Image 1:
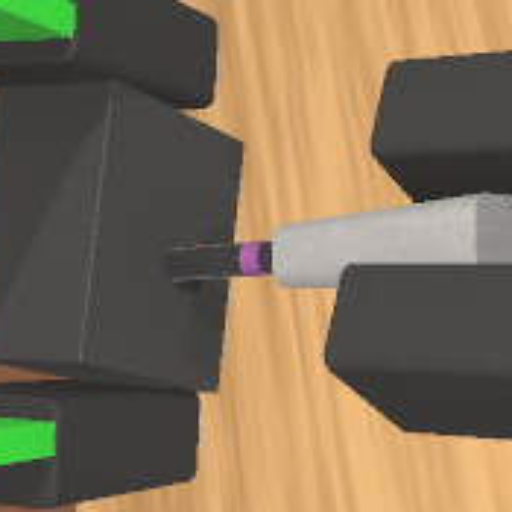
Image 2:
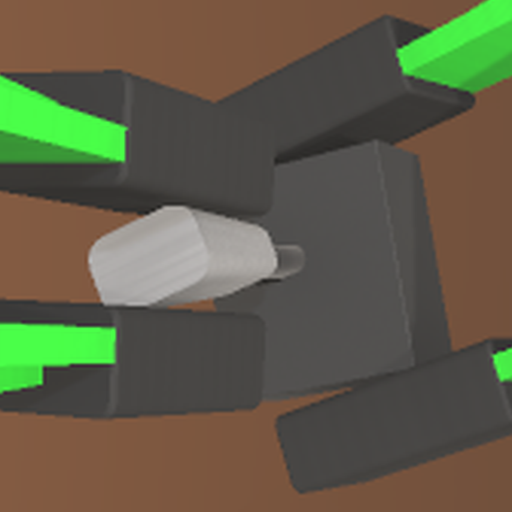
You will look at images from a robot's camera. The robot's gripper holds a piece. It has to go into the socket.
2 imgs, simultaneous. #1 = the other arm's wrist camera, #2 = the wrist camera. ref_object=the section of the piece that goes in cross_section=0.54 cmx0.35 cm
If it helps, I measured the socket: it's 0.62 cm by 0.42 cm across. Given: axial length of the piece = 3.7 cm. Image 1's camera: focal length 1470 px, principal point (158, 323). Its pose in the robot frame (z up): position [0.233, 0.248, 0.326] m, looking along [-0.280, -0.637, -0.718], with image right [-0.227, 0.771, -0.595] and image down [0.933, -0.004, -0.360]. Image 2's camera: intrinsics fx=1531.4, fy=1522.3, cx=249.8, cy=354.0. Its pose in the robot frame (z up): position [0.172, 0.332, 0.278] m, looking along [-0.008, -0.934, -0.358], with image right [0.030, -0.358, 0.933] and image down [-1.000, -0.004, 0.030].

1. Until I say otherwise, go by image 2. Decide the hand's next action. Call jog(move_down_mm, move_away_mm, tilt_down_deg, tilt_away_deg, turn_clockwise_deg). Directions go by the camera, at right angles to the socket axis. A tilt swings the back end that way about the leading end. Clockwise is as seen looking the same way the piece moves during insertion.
jog(0.9, 3.0, -3, 1, 11)
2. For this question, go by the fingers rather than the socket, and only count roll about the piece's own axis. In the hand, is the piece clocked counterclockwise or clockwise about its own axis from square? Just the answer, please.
counterclockwise
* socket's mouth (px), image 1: (190, 270)
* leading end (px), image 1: (176, 264)
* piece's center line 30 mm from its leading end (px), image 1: (433, 246)
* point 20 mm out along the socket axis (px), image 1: (352, 271)
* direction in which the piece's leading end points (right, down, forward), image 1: [-0.82, 0.03, 0.57]
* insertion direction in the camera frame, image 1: [-0.82, -0.02, 0.58]
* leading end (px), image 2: (287, 261)
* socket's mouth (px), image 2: (266, 266)
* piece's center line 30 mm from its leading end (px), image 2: (178, 260)
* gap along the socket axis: 0.3 mm
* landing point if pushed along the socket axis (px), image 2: (287, 262)
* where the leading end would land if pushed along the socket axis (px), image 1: (174, 264)
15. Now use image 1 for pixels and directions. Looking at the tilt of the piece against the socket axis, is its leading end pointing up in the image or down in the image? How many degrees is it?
down, 3.3°
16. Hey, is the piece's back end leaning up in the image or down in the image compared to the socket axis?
up
